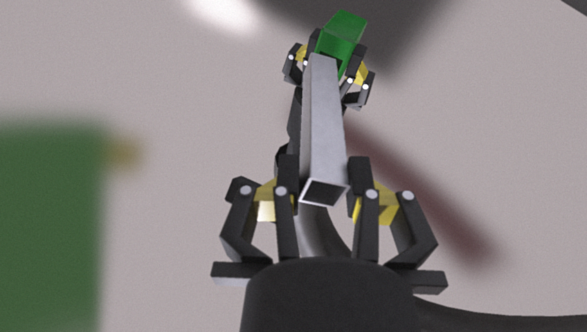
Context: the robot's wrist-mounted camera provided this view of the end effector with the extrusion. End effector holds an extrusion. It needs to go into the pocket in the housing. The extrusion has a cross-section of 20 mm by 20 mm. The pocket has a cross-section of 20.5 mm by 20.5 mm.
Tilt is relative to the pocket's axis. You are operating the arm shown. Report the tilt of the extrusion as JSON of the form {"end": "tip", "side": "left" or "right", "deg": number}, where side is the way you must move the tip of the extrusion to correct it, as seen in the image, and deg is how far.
{"end": "tip", "side": "right", "deg": 17}
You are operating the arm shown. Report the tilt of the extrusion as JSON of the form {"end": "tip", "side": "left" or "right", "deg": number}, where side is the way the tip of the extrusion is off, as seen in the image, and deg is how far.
{"end": "tip", "side": "left", "deg": 17}
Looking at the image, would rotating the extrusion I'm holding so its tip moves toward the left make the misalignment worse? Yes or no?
Yes
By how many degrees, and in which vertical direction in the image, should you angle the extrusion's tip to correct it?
6° down
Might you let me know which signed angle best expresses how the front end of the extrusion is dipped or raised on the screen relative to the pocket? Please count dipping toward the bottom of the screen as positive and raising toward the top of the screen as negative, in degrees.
-6°
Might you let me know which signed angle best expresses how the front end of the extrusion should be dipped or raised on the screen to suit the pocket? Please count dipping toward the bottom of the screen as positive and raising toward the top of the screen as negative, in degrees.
+6°
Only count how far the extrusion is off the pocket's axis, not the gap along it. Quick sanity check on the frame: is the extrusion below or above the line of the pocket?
Above
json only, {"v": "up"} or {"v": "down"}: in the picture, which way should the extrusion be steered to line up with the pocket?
{"v": "down"}
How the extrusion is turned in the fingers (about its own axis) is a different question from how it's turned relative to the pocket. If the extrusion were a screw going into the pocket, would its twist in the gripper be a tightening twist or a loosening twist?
It would be a tightening twist of 16 degrees.
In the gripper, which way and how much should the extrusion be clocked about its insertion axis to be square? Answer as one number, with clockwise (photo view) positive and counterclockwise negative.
-16°
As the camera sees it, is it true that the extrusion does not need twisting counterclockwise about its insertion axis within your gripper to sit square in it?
No
